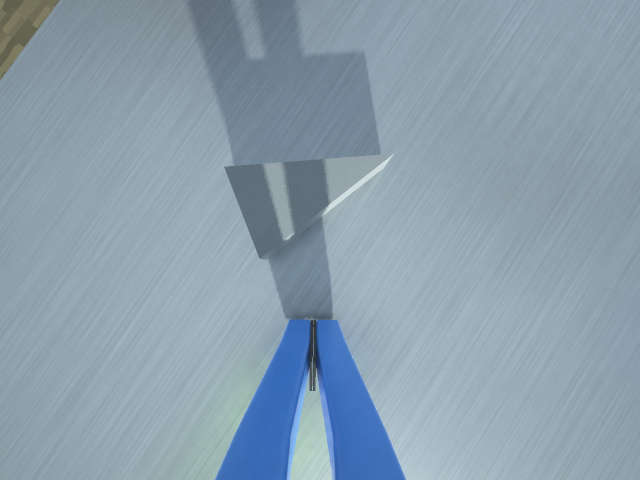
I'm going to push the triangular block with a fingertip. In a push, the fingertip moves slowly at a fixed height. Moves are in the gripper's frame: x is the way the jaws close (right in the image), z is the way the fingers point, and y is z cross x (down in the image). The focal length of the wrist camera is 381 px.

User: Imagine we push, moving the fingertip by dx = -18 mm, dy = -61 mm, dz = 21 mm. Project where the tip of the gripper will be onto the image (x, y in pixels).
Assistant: (274, 180)

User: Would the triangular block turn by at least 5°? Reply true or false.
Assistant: true

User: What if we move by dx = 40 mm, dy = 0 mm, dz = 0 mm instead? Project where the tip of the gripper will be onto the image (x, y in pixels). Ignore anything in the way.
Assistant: (407, 333)

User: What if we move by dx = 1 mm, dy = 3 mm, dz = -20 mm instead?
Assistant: (314, 367)

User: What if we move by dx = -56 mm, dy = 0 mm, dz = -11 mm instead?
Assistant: (170, 344)
